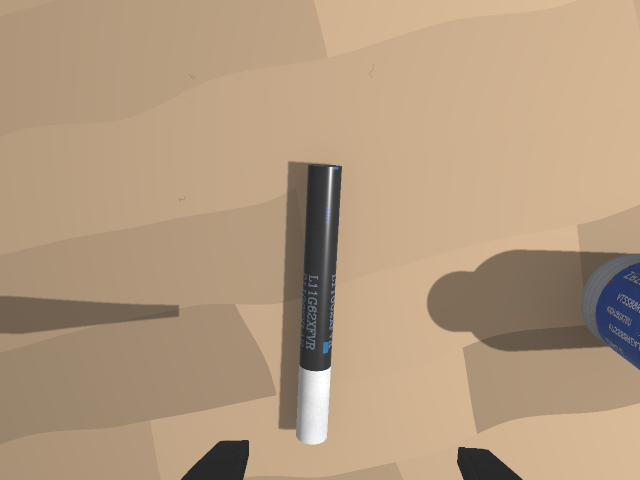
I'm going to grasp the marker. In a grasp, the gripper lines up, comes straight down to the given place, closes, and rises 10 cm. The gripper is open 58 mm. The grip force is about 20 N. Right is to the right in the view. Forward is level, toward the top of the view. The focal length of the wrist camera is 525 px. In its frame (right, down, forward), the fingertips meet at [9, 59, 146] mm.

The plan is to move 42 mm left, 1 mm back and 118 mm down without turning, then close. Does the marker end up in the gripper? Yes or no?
No

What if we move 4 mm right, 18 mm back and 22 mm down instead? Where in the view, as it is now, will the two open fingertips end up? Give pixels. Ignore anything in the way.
[271, 456] and [448, 462]

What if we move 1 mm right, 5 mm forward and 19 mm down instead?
[261, 396] and [447, 402]

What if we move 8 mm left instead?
[221, 447] and [429, 454]

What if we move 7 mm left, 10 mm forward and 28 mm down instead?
[239, 369] and [416, 375]
